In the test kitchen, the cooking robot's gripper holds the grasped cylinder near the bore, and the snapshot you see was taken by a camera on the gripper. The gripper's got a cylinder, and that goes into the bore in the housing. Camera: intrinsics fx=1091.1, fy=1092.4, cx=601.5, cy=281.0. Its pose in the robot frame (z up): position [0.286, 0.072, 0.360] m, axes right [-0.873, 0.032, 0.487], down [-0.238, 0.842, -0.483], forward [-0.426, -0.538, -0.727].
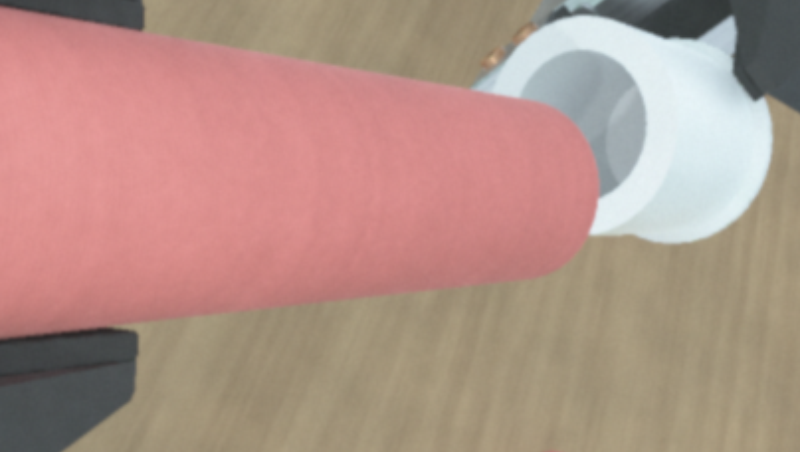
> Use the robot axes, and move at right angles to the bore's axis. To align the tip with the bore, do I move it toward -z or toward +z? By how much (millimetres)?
-z, 1 mm

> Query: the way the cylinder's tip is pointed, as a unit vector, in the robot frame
[-0.76, -0.51, -0.40]

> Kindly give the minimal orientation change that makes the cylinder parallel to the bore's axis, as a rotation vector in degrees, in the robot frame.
[0, 0, -1]

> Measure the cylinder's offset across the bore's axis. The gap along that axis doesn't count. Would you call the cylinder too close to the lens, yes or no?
Yes

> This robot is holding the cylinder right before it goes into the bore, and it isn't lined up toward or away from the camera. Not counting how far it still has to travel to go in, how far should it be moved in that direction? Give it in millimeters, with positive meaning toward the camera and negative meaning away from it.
-8 mm
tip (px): (519, 190)
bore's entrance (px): (577, 126)
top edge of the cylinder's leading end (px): (527, 100)
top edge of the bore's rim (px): (585, 49)
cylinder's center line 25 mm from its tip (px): (360, 185)
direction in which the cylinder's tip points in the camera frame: [0.45, -0.06, 0.89]
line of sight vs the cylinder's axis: 31°
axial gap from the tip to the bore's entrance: 26 mm
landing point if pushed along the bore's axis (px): (630, 195)
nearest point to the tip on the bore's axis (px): (459, 107)
